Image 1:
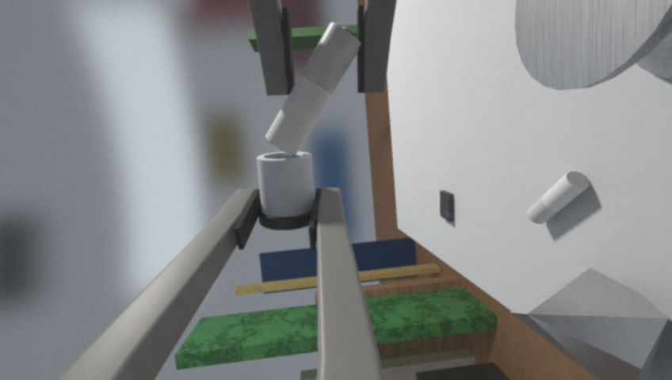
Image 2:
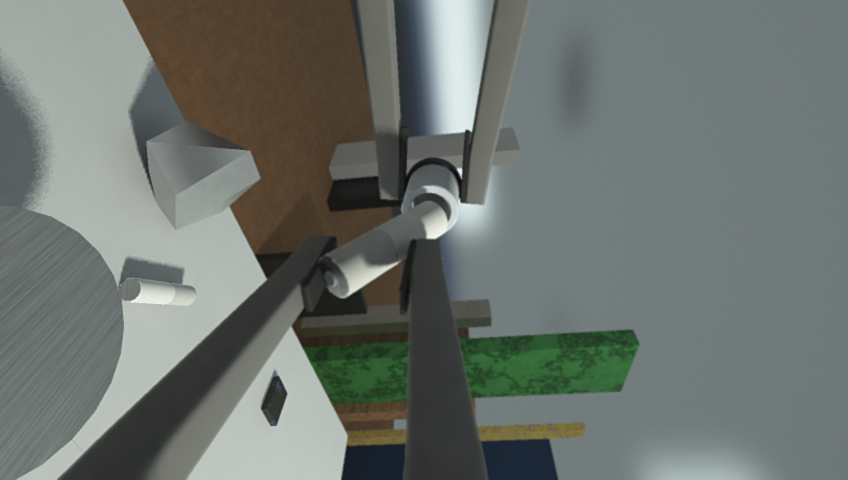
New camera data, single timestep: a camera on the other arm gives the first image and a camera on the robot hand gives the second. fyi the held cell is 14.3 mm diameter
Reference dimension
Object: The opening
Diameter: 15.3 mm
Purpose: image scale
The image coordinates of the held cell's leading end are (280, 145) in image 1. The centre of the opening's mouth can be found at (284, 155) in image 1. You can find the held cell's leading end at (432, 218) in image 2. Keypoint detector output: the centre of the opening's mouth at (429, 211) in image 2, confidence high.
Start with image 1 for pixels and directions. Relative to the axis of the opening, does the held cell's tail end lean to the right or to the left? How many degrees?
Right, 33 deg
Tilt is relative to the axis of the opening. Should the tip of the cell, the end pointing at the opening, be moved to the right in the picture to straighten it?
Yes
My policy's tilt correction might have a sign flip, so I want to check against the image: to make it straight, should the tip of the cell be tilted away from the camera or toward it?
The tip should be tilted toward the camera.
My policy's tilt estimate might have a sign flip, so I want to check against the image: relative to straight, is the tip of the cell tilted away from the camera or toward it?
The tip is tilted away from the camera.
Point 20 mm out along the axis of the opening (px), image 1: (281, 105)
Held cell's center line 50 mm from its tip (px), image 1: (346, 33)
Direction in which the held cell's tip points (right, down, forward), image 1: [-0.54, 0.81, 0.23]
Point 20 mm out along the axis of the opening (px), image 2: (425, 236)
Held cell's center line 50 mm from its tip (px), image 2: (332, 277)
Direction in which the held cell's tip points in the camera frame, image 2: [0.62, -0.40, 0.68]
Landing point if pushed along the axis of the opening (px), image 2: (433, 213)
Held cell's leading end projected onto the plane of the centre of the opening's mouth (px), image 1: (281, 155)
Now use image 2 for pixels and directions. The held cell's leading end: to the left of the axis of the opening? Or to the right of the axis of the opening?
Right
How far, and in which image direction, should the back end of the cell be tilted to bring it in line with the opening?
34° to the right
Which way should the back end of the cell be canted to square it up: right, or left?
It should be canted right.
